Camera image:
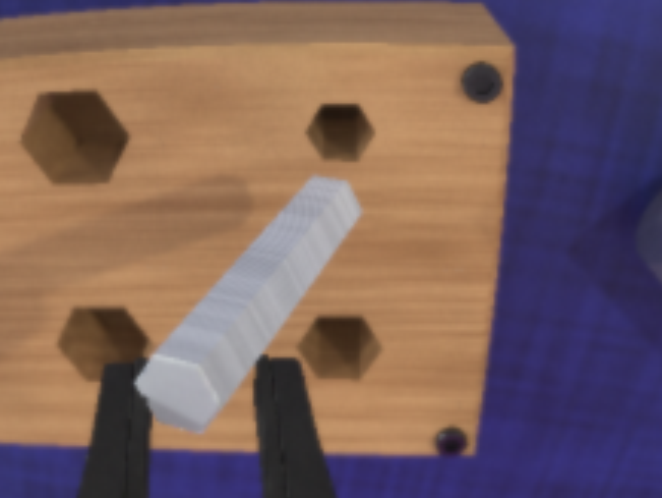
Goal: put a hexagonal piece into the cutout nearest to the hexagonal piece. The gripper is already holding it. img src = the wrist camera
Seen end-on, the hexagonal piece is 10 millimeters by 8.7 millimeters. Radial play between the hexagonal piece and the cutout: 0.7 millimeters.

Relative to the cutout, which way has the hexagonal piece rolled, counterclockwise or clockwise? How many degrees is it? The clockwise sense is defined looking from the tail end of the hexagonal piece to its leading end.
Clockwise, 3°
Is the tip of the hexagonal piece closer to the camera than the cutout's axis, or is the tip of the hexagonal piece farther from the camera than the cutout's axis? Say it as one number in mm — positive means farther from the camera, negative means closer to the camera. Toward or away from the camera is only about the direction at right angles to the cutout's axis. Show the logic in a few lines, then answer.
Leading end at (329, 205), cutout at (340, 132)
Gap along the axis ≈ 20.7 mm
Pushed straight in, it lands at (330, 153)
Its miss has a component of 20.7 px farther from the camera
Scale that way ≈ 5.67 px/mm
Offset = 20.7 / 5.67 = 3.7 mm
=> 3.7
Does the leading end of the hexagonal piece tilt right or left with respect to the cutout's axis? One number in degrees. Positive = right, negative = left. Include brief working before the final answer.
Leading end at (329, 205)
50 mm back along its center line: (177, 395)
If it were straight, that would be at (325, 419)
The difference has a component of 149.9 px left
At about 10.06 px/mm, that's 149.9 / 10.06 = 14.9 mm
Its tail end leans asin(14.9 / 50) = 17° that way, so its leading end points right
=> 17
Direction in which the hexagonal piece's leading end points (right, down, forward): [0.43, -0.53, 0.73]
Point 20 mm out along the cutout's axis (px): (341, 179)
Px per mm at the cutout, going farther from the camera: 5.7
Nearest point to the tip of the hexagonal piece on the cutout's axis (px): (341, 181)
